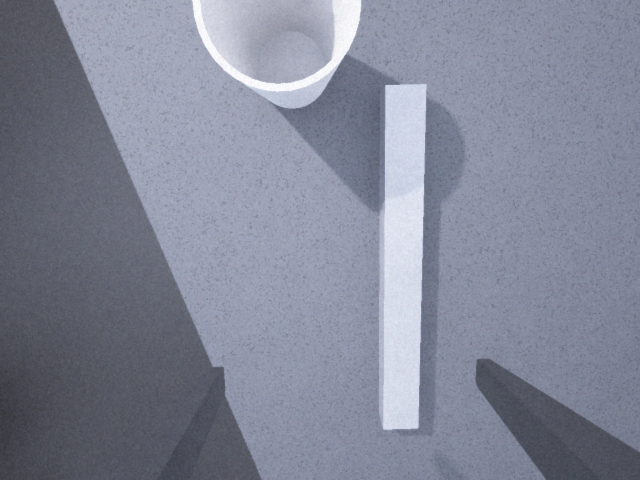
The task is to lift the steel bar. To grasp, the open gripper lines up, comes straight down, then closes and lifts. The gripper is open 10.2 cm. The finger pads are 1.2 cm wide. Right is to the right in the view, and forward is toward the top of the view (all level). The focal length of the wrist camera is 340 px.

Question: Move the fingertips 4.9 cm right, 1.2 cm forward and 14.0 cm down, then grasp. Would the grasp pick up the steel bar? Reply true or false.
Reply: true

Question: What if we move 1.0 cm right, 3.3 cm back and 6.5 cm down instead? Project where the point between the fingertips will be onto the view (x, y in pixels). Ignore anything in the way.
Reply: [356, 365]

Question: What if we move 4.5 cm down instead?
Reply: [342, 328]
